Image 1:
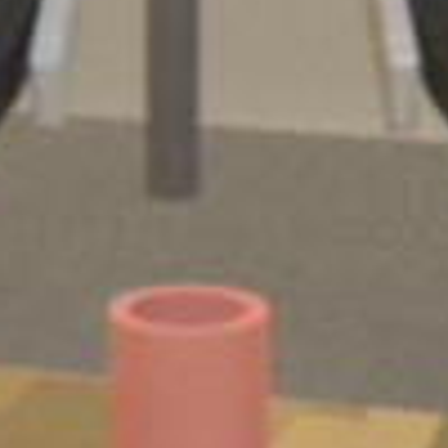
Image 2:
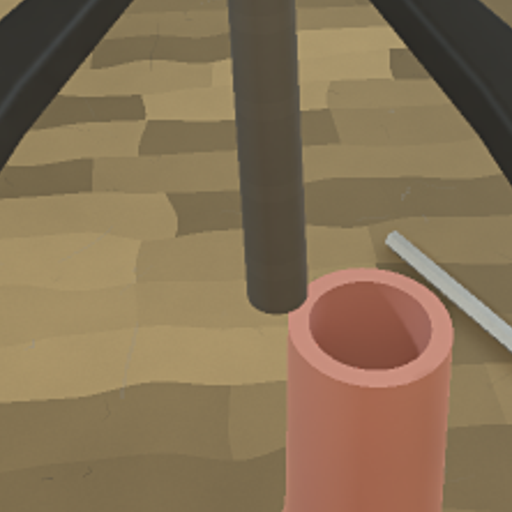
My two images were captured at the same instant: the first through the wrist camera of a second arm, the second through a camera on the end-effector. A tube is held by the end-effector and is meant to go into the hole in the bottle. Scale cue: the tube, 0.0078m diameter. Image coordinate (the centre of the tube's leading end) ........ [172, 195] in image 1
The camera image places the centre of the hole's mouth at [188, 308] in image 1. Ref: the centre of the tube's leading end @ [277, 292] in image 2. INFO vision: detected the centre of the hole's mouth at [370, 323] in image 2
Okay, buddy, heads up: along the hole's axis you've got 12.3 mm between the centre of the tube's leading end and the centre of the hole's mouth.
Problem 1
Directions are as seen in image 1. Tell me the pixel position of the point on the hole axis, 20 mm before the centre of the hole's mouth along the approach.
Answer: [188, 167]
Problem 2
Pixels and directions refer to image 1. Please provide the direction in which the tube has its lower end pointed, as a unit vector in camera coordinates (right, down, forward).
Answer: [0.00, 1.00, 0.03]
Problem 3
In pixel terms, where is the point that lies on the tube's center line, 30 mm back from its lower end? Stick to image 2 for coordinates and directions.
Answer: [266, 88]
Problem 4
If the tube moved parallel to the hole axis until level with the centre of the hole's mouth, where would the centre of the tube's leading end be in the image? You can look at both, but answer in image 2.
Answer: [277, 369]
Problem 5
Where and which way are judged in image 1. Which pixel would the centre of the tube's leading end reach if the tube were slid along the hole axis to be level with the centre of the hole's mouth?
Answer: [172, 277]
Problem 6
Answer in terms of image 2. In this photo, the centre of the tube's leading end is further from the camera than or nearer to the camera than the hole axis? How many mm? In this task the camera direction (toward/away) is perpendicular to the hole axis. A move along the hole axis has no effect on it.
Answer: Nearer, 9 mm
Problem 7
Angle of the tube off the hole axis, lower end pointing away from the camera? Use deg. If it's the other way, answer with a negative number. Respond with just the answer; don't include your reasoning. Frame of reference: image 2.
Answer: +2
